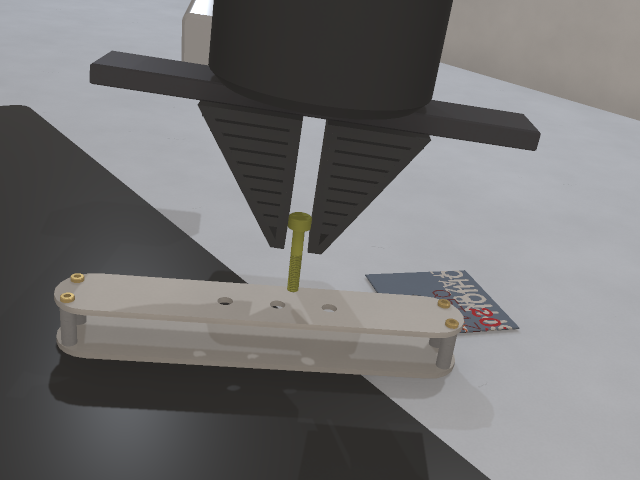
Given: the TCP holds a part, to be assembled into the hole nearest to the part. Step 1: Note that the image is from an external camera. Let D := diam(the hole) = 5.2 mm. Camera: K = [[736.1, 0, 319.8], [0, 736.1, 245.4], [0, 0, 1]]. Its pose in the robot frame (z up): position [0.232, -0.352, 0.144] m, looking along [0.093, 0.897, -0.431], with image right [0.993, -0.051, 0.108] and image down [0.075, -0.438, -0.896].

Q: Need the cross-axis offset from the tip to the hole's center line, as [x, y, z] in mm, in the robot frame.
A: [-4.7, -2.4, 0.0]
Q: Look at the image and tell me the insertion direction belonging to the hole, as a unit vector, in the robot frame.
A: [0.00, 0.00, -1.00]
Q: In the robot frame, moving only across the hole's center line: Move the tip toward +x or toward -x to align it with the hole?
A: -x
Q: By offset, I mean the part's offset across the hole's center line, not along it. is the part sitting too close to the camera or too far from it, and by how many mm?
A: too far from the camera, 3 mm
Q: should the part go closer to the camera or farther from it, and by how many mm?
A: closer to the camera, 3 mm
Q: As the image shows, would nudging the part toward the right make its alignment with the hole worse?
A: Yes
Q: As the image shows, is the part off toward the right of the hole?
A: Yes
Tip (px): x=292, y=289
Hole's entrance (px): x=277, y=304
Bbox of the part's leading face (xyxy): [286, 286, 298, 292]
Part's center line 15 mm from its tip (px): x=296, y=249
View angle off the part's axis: 60.8 degrees
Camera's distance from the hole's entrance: 24.8 cm
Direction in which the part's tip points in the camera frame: [-0.11, 0.90, 0.43]
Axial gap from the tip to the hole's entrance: 5 mm
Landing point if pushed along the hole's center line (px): x=291, y=301
